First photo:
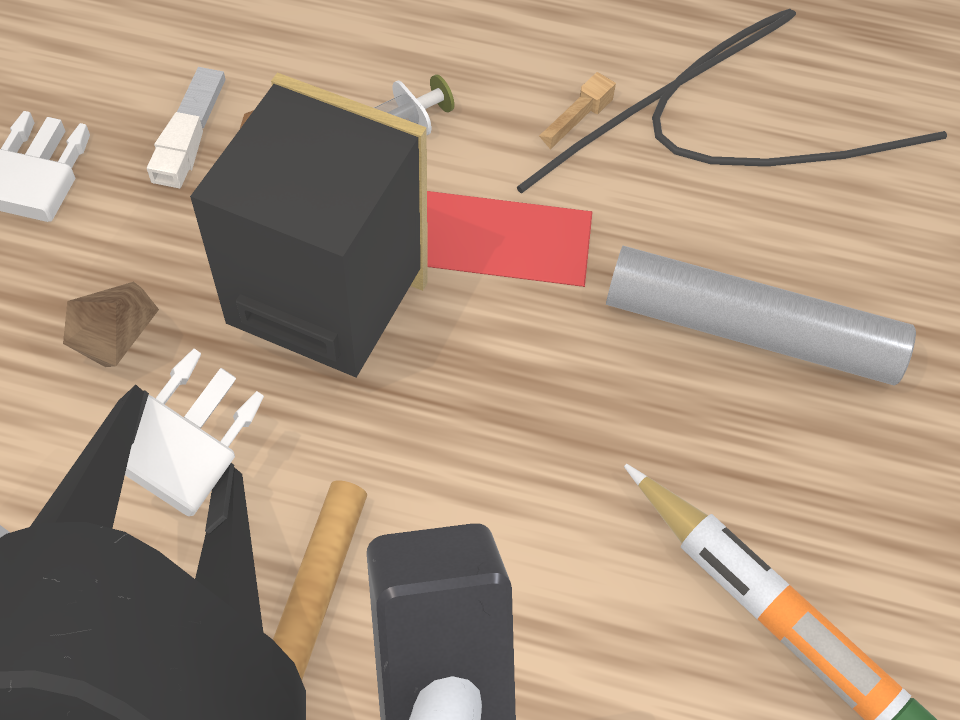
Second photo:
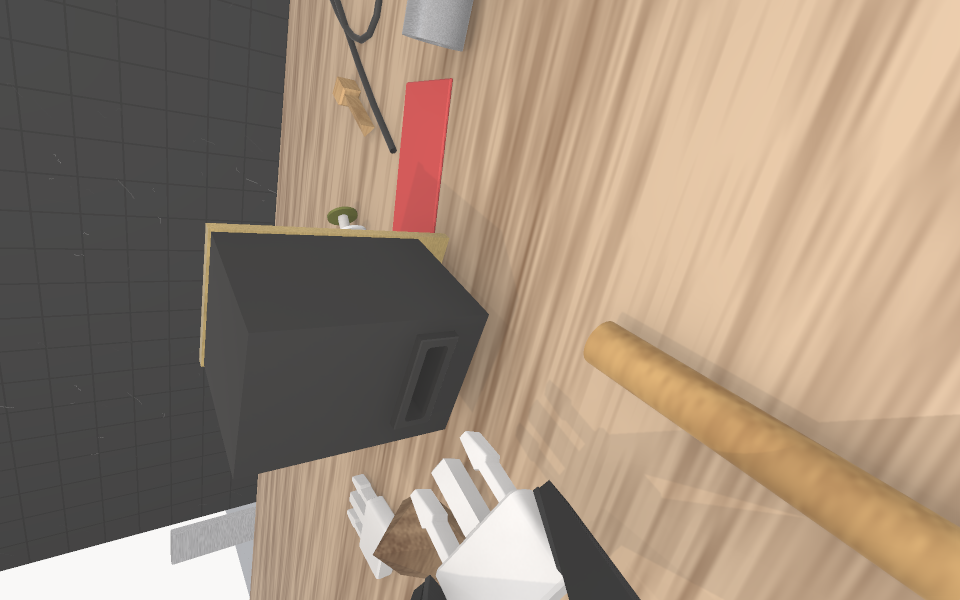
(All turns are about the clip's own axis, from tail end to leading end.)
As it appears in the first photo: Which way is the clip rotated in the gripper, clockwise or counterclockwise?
counterclockwise

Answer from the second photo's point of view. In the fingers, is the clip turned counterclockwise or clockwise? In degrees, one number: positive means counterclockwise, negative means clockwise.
18

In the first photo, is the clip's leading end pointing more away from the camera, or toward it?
away

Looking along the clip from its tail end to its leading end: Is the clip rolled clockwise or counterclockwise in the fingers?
counterclockwise

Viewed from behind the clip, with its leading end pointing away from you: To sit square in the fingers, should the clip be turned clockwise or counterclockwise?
clockwise

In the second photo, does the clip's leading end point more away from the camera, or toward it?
away
